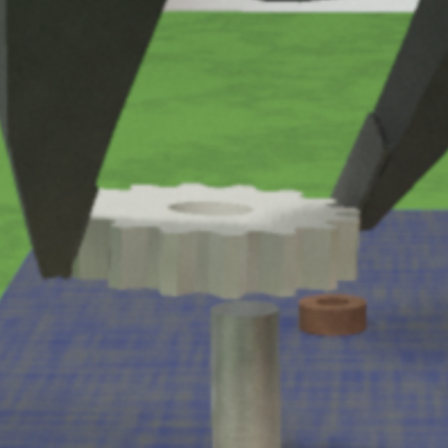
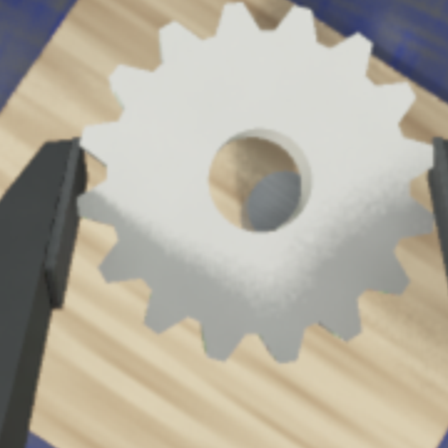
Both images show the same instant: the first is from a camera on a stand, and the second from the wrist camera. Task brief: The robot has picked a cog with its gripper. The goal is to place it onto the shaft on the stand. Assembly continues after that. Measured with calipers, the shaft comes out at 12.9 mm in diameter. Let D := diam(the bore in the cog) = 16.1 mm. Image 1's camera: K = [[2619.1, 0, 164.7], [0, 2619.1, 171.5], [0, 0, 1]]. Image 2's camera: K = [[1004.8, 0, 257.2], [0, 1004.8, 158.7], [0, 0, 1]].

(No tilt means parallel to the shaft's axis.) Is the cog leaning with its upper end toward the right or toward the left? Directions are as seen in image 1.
Its upper end is leaning toward the right.
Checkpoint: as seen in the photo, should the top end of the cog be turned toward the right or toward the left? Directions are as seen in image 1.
left
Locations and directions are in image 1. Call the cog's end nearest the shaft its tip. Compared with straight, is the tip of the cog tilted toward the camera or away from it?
The tip is tilted 2° toward the camera.
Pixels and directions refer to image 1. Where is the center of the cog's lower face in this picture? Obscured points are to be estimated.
(208, 267)
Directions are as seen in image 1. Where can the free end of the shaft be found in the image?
(244, 308)
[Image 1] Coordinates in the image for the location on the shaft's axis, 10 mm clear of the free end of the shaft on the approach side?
(244, 256)
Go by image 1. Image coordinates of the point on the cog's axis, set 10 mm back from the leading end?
(210, 214)
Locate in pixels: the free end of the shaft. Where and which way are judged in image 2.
(285, 208)
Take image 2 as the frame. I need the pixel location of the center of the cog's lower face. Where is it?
(253, 185)
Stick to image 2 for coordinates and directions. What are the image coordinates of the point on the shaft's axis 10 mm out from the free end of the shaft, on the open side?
(289, 205)
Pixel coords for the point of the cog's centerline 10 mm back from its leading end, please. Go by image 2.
(259, 181)
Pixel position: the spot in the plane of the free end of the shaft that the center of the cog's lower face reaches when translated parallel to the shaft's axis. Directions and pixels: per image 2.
(251, 188)
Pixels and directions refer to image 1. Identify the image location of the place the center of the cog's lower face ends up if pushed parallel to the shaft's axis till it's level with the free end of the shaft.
(209, 308)
